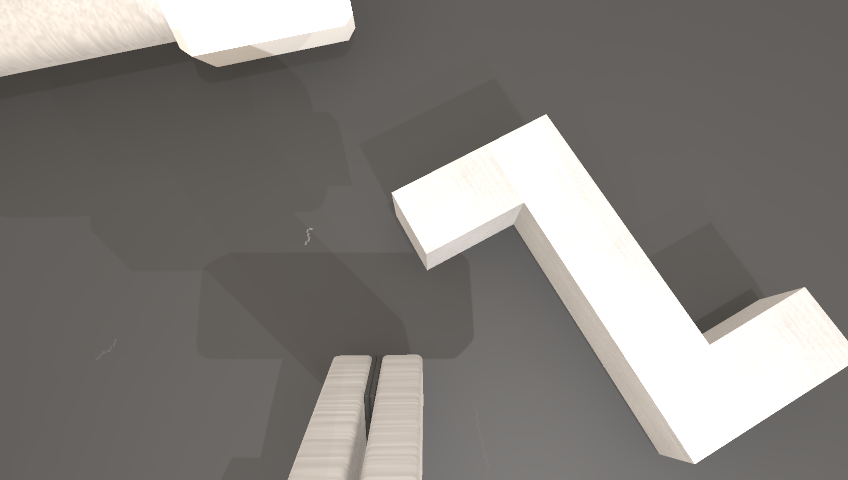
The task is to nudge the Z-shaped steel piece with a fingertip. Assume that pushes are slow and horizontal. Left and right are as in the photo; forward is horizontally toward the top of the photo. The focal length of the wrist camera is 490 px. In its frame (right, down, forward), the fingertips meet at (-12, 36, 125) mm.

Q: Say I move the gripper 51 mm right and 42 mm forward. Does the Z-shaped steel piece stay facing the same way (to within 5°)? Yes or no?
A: No
